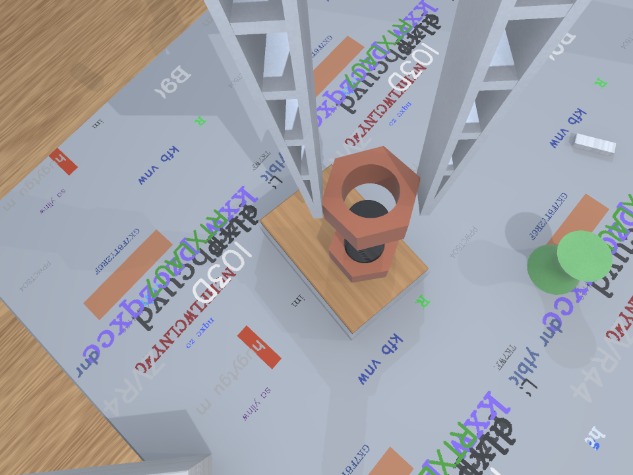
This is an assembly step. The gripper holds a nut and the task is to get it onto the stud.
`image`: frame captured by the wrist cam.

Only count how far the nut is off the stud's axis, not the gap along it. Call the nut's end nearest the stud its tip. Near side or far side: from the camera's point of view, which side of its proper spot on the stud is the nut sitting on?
Far side

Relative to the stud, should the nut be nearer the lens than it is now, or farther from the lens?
Nearer

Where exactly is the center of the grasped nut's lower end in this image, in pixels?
(369, 207)

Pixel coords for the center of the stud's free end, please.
(368, 220)

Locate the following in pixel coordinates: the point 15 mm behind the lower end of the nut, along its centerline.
(370, 192)

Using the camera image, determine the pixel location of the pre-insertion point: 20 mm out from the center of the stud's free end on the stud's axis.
(370, 203)

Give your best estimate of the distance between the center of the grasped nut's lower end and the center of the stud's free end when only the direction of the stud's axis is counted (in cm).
1.25 cm

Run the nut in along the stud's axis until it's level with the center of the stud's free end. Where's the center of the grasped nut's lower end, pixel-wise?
(368, 217)
